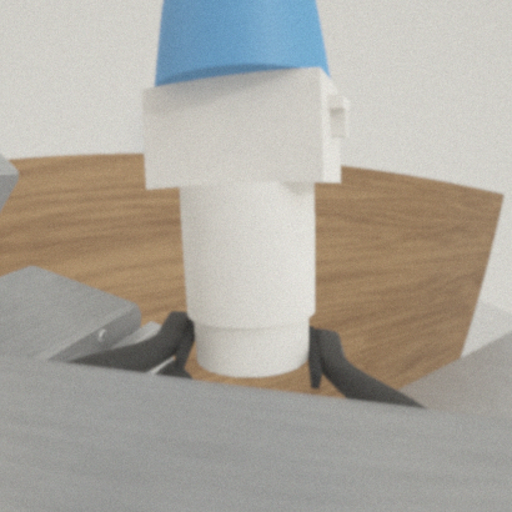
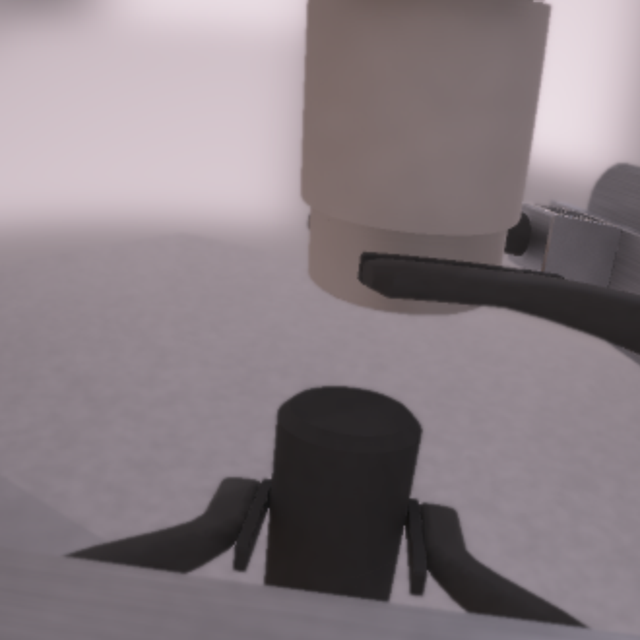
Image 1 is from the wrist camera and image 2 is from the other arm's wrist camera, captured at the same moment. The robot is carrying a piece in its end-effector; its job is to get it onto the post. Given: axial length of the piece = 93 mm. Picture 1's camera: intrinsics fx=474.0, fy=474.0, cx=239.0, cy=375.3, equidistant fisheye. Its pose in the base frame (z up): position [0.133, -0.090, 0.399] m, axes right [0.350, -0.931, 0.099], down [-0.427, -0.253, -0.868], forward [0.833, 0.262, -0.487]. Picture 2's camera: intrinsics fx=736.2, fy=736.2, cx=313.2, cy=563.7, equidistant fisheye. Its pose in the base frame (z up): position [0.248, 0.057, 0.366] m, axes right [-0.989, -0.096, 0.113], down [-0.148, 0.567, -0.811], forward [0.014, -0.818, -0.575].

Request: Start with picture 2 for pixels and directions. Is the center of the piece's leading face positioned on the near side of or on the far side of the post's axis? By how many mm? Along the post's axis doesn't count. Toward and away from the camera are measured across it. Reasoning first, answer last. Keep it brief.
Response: Picture 2: leading end at (402, 276), post at (351, 409)
Picture 1: leading end at (252, 356), post at (246, 418)
Let g be the gap along the axis, d the offset away from picture 2's camera, and s the offset to the right in picture 2
s ≈ 5.2 mm
In picture 2 it looks 22.2 mm out along the axis: 0.92 g + 0.39 d - 0.01 s = 22.2
In picture 1 it looks -0.6 mm across the axis (right is positive): 0.96 d - 0.29 s = -0.6
Solving: g = 23.8 mm, d = 0.9 mm
Answer: Far side, 0.9 mm
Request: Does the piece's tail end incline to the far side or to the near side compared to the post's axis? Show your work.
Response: If it were straight, the piece would be seen about 78° from end-on
It's seen about 68° from end-on
Its tail end leans 78 - 68 = 10° to the near side, so its leading end points to the far side
Answer: Near side
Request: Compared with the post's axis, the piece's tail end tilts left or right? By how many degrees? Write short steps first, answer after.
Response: Leading end at (402, 276)
30 mm back along its center line: (421, 90)
If it were straight, that would be at (429, 90)
The difference has a component of 8.4 px left
At about 6.97 px/mm, that's 8.4 / 6.97 = 1.2 mm
Its tail end leans asin(1.2 / 30) = 2° that way, so its leading end points right
Answer: Left, 2°
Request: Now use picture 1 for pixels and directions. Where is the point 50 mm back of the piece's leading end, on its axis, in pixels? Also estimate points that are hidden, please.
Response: (245, 165)
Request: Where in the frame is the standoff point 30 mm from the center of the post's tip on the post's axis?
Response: (258, 327)
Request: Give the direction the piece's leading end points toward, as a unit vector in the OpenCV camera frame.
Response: [0.04, 0.92, 0.39]
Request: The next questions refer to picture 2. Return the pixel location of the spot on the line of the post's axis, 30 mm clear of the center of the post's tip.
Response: (374, 234)
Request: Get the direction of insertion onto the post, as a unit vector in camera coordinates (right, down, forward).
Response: [-0.10, 0.81, 0.57]
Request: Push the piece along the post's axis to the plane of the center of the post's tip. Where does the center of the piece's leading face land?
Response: (382, 411)
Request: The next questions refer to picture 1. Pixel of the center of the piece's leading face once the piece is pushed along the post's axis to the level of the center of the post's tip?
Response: (243, 428)
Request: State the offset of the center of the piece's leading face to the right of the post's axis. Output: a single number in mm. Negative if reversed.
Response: -0.7
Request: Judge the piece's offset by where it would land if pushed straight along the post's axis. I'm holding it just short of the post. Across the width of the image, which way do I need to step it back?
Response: To the right.
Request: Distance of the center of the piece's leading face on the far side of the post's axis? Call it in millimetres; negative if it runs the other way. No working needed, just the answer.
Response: -5.3
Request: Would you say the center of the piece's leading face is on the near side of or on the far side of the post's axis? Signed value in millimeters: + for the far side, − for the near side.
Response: -5.3
